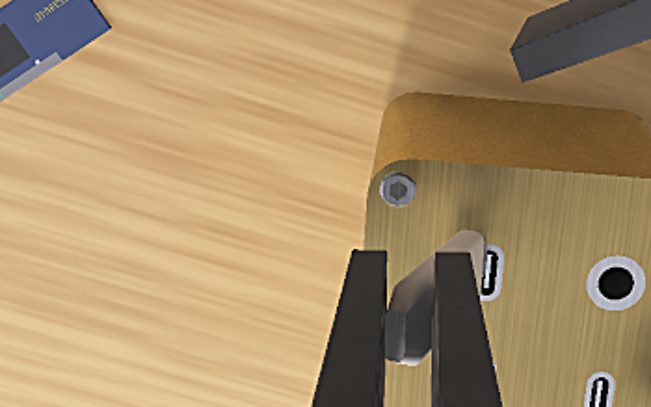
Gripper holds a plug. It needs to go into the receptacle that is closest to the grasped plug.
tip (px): (479, 255)
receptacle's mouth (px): (487, 273)
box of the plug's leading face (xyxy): [472, 233, 487, 277]
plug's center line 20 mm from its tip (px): (447, 286)
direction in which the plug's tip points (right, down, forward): [0.30, -0.27, 0.92]
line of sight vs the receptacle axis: 21°
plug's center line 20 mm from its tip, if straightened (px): (483, 297)
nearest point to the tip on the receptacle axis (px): (488, 274)
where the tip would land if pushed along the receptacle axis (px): (479, 254)
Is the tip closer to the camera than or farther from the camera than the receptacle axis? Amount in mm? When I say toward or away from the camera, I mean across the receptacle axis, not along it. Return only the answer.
4 mm closer
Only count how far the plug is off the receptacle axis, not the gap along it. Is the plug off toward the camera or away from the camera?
toward the camera
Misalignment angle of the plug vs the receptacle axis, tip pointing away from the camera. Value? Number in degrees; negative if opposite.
6
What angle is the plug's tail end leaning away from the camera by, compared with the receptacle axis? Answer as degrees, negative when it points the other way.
-6
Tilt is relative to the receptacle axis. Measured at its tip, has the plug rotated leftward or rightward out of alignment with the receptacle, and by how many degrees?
Rightward, 17°
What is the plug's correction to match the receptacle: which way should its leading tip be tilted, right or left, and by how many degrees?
Left, 17 degrees
